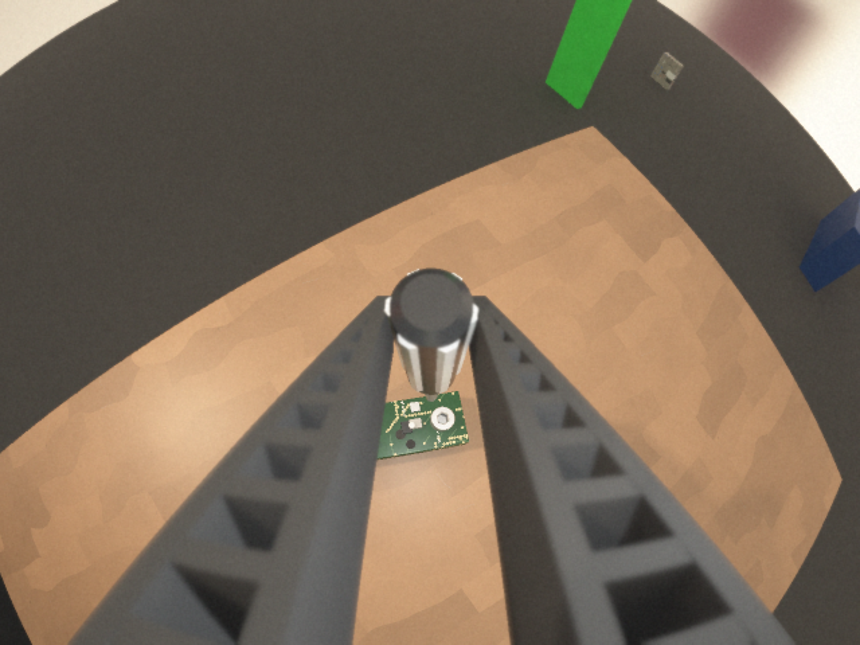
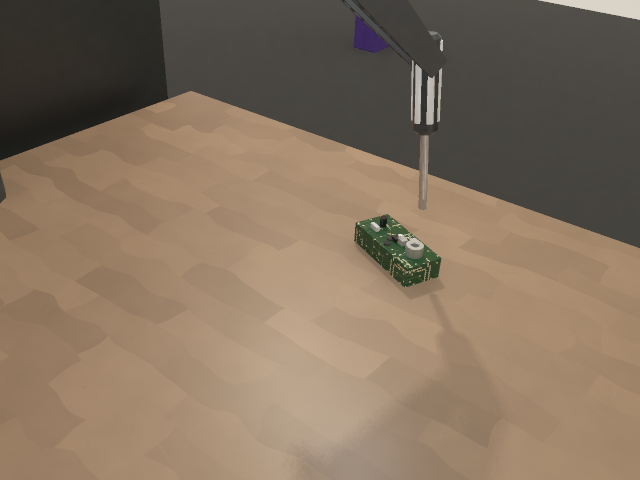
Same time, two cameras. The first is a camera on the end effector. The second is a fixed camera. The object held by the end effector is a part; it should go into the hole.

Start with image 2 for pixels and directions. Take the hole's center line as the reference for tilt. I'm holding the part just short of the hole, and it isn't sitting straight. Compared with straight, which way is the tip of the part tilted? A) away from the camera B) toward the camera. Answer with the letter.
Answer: B
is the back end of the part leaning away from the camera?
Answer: yes
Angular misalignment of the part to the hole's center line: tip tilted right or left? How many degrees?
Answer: Right, 6°
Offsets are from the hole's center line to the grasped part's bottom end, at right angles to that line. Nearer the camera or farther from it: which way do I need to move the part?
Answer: Nearer the camera.
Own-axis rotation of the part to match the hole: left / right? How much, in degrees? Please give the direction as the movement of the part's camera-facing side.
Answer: Unclear from this view: somewhere between 29° left and 1° right. I'd look again from closer, or from another side.
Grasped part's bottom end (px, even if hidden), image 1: (431, 396)
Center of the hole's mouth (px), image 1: (443, 418)
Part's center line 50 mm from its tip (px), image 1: (431, 379)
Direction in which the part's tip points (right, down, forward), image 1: [0.00, 0.33, 0.95]
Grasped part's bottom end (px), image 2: (422, 208)
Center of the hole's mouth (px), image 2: (414, 244)
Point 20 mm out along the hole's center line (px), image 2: (417, 224)
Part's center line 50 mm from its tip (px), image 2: (424, 152)
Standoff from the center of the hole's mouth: 27.8 mm
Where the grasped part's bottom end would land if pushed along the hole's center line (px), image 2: (418, 236)
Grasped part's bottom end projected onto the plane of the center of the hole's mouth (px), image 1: (426, 405)
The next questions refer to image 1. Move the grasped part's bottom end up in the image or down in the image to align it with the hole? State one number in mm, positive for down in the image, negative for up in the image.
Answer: 8.3
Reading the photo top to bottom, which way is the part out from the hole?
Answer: Toward the top
